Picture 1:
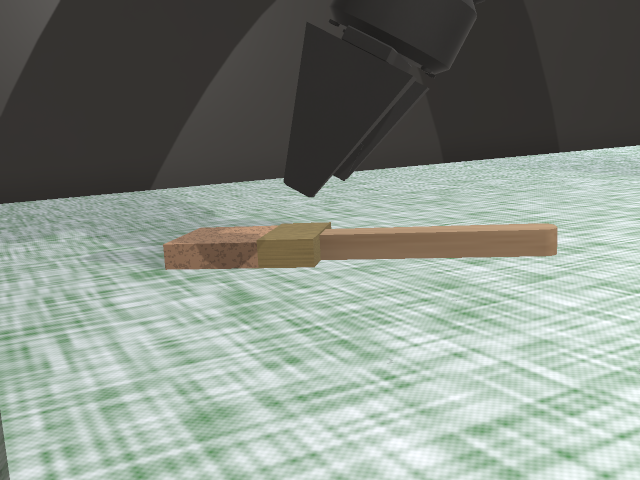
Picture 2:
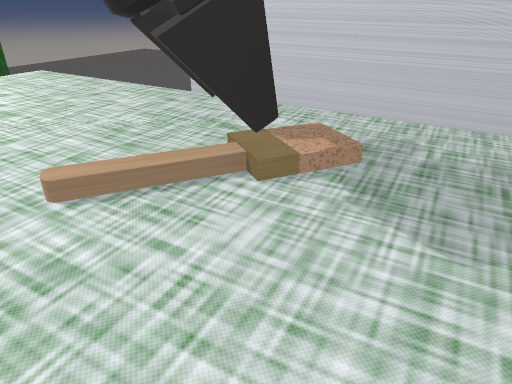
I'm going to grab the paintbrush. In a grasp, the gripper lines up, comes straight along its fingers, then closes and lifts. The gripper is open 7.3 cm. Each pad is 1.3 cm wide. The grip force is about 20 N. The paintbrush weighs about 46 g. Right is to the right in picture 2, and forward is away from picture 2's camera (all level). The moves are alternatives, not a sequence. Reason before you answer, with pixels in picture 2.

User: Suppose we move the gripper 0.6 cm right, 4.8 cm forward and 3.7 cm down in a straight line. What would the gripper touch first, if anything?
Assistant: Path of the gripper's tip: (238, 104) to (250, 138)
Height above the table: 3.6 cm to -0.1 cm
After 3.4 cm, a finger hits the paintbrush at (259, 149).
Answer: The paintbrush

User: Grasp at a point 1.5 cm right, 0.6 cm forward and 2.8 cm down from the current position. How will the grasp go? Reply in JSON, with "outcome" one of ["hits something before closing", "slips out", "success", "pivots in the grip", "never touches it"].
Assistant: Open fingertips: (243, 129) and (289, 169)
Their height above the table: 0.9 cm
Way in: clear.
The fingers overlap it by 0.9 cm from their tips.
Width at the pads: 5.0 cm
Once gripped, the pads press on it head-on.
Weight: about 46 g
Center of mass: (243, 155)
The pads can hold that.
Answer: {"outcome": "success"}

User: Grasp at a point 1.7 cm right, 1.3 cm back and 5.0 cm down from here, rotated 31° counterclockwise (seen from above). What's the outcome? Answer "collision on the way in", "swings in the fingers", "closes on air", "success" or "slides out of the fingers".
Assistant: Open fingertips: (221, 176) and (319, 211)
Their height above the table: -1.4 cm
Way in: a finger hits the paintbrush at (193, 149).
Answer: collision on the way in
